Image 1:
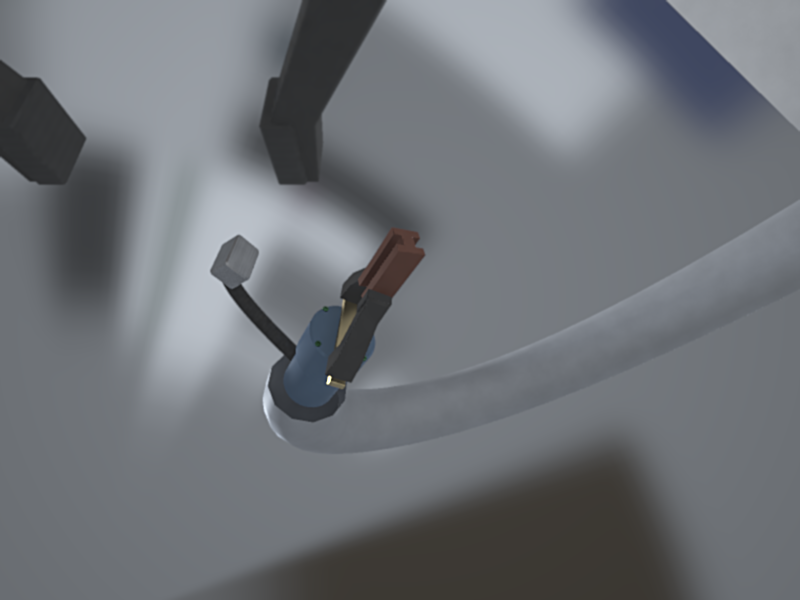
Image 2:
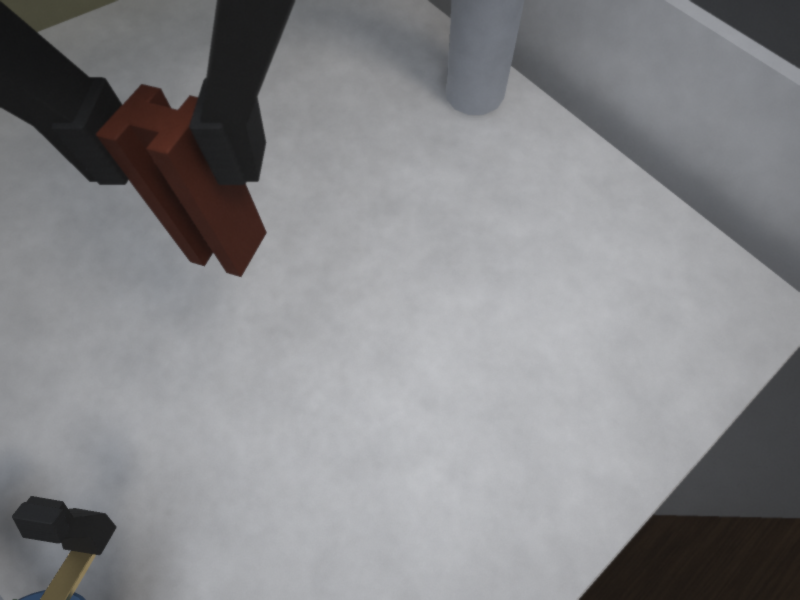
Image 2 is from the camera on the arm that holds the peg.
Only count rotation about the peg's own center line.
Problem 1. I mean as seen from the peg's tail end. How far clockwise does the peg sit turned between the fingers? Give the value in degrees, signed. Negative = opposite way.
18.1
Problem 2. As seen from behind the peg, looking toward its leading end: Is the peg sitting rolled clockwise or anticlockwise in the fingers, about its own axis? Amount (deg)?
clockwise, 18.1°
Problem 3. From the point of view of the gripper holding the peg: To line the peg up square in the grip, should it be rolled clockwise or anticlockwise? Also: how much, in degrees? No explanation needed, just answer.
anticlockwise, 18.1°
